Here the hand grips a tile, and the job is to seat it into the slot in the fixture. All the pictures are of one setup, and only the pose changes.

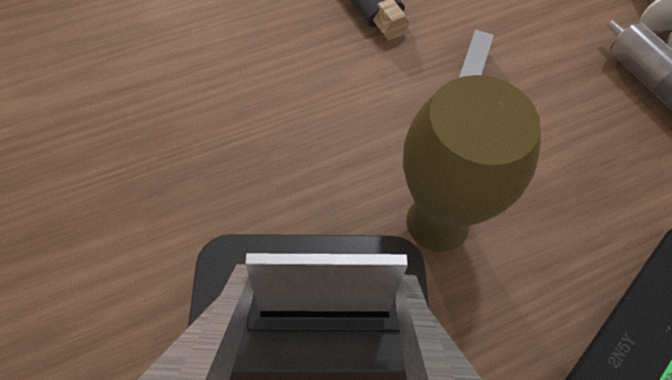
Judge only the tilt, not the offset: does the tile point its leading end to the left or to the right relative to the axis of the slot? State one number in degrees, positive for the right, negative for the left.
0
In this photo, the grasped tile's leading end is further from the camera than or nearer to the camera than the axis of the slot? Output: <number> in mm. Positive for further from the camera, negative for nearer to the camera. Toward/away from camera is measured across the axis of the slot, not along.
0
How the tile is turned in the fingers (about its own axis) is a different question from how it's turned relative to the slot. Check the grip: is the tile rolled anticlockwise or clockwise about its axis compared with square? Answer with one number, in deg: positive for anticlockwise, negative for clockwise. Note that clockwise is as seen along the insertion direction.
+3
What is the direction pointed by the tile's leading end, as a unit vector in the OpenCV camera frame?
[-0.03, 0.49, 0.87]

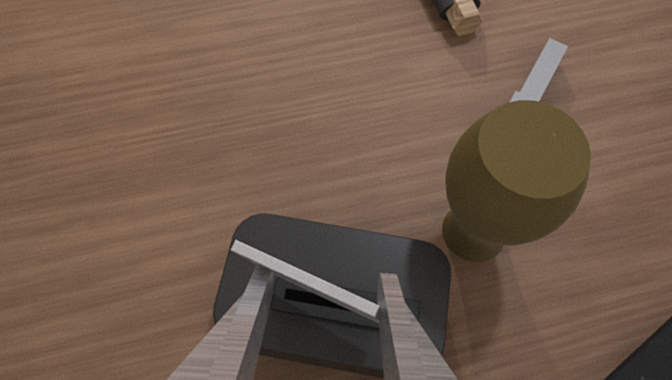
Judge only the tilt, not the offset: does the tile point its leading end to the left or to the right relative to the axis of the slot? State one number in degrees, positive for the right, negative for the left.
+9
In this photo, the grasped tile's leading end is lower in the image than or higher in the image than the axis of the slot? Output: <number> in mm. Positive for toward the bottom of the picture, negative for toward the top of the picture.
-1
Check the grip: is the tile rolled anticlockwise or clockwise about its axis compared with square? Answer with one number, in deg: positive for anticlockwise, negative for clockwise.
-22
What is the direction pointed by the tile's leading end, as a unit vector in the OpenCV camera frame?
[0.13, 0.28, 0.95]

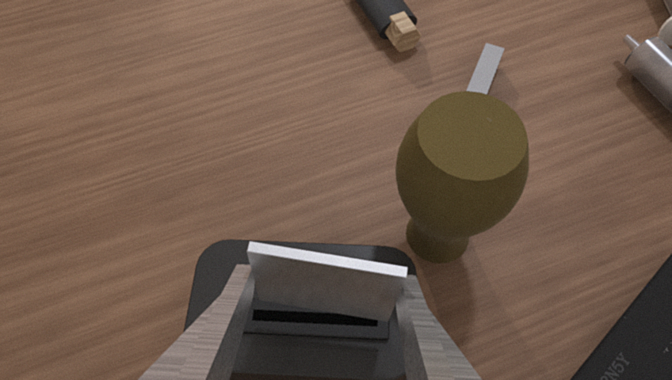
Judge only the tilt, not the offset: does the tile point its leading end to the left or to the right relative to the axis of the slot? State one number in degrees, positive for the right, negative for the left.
-3
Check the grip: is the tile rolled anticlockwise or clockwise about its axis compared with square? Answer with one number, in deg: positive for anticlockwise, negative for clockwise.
-6
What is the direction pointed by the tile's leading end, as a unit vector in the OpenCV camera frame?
[-0.04, 0.49, 0.87]

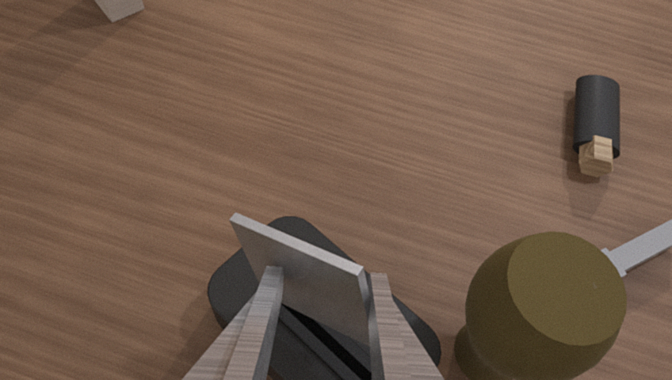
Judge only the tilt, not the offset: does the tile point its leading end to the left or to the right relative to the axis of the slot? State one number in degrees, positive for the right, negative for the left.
+14
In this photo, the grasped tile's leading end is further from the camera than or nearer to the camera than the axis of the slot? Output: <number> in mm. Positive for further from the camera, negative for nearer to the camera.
+1
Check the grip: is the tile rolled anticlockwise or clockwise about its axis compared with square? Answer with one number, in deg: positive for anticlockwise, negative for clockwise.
-29
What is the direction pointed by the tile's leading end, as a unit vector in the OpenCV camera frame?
[0.16, 0.66, 0.74]

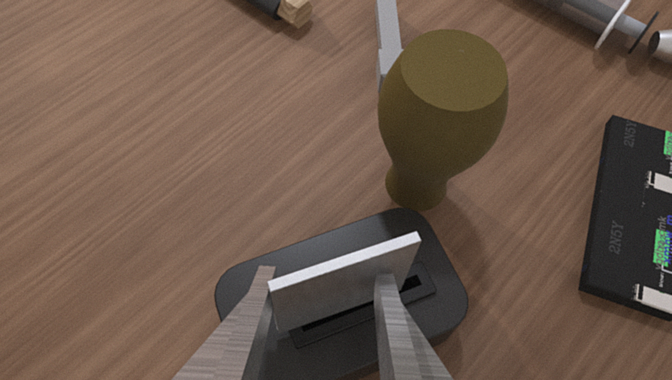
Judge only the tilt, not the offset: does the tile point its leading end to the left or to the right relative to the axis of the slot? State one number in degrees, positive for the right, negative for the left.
0
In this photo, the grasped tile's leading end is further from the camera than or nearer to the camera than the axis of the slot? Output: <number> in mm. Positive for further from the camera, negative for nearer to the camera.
-5
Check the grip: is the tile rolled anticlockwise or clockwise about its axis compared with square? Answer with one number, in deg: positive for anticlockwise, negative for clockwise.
+24
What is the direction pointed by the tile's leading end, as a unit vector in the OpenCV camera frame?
[-0.04, 0.49, 0.87]

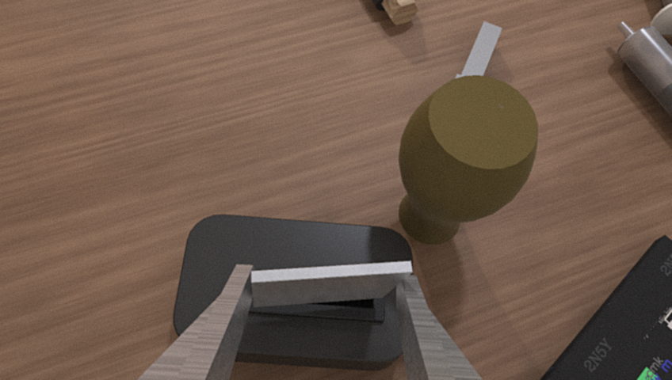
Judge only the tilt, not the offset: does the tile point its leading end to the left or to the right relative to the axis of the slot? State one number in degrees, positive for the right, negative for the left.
-3
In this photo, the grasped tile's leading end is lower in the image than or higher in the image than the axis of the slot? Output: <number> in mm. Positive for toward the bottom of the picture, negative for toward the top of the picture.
+2
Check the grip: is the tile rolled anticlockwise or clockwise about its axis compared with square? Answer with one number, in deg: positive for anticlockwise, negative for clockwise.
+9
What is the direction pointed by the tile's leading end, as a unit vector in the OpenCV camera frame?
[-0.12, 0.35, 0.93]

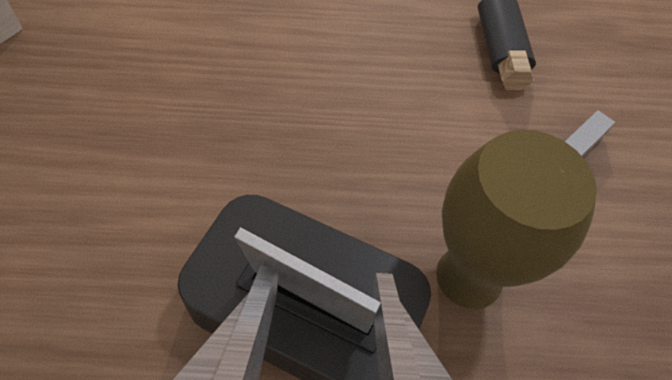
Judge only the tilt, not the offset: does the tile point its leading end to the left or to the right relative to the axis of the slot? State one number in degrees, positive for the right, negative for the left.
+3
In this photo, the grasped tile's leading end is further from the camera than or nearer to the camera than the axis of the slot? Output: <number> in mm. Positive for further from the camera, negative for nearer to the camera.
0
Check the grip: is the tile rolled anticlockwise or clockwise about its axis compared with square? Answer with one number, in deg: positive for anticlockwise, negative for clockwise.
-25
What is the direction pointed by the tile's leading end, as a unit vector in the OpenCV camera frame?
[0.00, 0.36, 0.93]

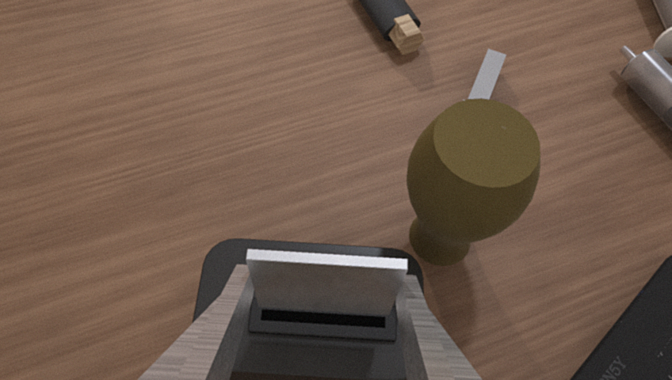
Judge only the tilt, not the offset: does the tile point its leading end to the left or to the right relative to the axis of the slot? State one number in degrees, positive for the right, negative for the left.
0
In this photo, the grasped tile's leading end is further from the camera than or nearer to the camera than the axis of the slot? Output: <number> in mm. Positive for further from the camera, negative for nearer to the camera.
0
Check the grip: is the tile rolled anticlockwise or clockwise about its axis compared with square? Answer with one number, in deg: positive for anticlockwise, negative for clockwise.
0
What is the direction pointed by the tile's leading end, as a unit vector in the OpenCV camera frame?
[-0.04, 0.49, 0.87]
